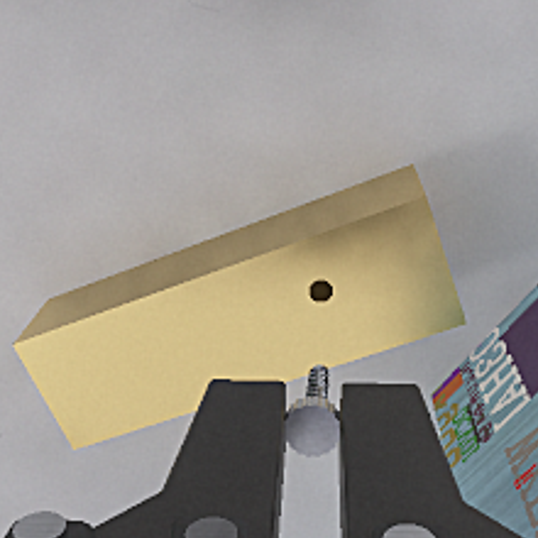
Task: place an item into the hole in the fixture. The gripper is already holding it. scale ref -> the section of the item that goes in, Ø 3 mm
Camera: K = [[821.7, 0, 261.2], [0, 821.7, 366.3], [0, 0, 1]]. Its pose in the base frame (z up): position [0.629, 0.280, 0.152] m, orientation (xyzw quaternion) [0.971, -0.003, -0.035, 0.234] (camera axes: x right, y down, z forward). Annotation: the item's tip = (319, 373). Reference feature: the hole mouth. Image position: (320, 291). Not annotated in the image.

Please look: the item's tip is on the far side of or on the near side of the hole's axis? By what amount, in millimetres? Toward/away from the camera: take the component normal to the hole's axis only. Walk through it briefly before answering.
Leading end at (319, 373), hole at (320, 291)
Gap along the axis ≈ 25.7 mm
Pushed straight in, it lands at (320, 304)
Its miss has a component of 13.1 px to the far side
Scale that way ≈ 5.43 px/mm
Offset = 13.1 / 5.43 = 2.4 mm
Answer: Far side, 2.4 mm

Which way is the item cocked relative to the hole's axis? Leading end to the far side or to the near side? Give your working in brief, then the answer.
Leading end at (319, 373)
10 mm back along its center line: (315, 401)
If it were straight, that would be at (319, 408)
The difference has a component of 6.7 px to the near side
At about 6.55 px/mm, that's 6.7 / 6.55 = 1.0 mm
Its rear end leans asin(1.0 / 10) = 6° that way, so its leading end points to the far side
Answer: Far side

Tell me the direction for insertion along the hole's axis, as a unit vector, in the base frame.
[0.00, 0.00, -1.00]

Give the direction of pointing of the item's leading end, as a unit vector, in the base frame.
[0.05, -0.10, -0.99]

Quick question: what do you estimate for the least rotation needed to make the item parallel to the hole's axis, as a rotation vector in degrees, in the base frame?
[6, 3, 0]

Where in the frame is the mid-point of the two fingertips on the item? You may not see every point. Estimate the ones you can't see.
(312, 419)

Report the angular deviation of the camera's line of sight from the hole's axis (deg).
22°

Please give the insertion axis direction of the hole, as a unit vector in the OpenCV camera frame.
[0.07, -0.46, 0.89]

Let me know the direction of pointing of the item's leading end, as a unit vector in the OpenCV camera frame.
[0.11, -0.36, 0.93]
